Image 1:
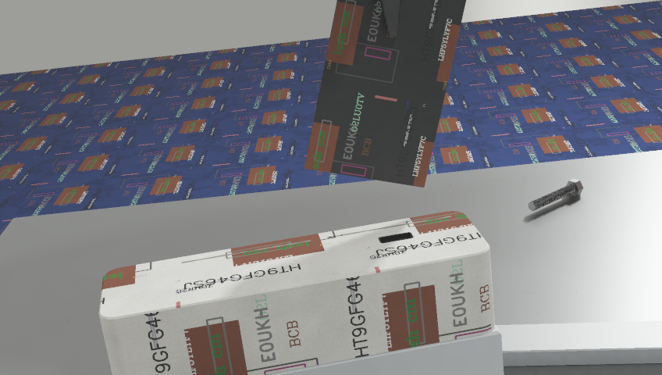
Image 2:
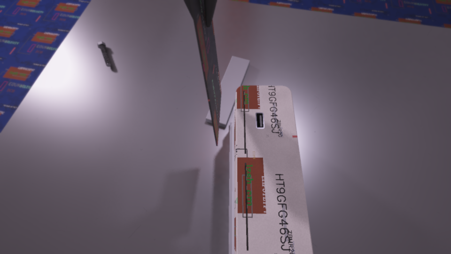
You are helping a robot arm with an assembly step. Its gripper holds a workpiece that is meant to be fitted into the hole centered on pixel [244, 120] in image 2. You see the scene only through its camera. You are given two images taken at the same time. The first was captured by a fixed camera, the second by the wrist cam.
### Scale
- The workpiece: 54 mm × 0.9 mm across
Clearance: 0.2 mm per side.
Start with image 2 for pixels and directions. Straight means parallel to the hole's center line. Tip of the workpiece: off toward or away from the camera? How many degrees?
Toward, 18.7°
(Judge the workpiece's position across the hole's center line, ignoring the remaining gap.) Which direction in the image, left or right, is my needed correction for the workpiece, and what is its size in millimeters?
Right, 18.8 mm
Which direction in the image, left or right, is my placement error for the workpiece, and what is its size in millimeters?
Left, 18.8 mm
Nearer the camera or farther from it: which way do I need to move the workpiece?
Farther from it.
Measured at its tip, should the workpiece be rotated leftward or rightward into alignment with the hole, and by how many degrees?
Leftward, 6.5°
